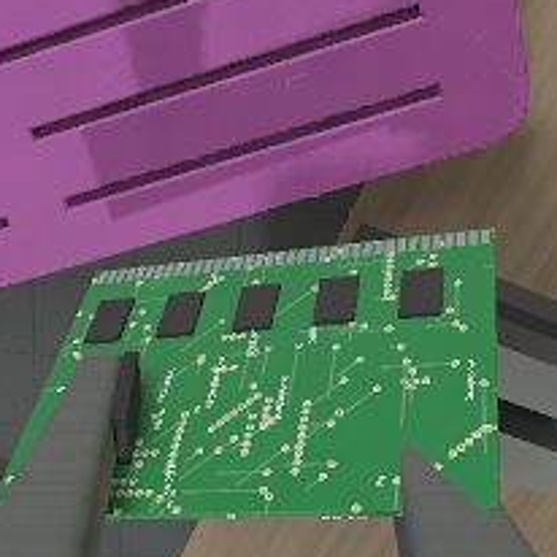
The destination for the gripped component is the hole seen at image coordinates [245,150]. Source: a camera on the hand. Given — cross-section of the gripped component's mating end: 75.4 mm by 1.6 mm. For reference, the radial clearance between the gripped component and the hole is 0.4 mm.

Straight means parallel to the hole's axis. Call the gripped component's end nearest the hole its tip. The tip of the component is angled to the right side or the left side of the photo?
It is angled to the right side.
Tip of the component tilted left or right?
Right
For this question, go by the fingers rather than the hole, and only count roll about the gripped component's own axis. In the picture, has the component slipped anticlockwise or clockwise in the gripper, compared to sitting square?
anticlockwise
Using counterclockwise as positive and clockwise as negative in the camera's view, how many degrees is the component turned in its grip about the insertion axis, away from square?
+17°
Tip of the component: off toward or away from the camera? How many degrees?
Toward, 10°
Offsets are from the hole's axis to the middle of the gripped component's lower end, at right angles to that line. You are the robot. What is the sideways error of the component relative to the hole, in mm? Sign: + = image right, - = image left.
+6.2 mm
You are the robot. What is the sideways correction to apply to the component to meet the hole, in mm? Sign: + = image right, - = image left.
-6.2 mm
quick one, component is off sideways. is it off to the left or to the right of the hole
to the right
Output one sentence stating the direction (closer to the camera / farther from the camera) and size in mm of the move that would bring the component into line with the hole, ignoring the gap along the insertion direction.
Move it 11.7 mm closer to the camera.
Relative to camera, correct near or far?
Near
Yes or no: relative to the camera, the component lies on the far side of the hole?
Yes
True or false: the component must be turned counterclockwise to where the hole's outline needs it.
True
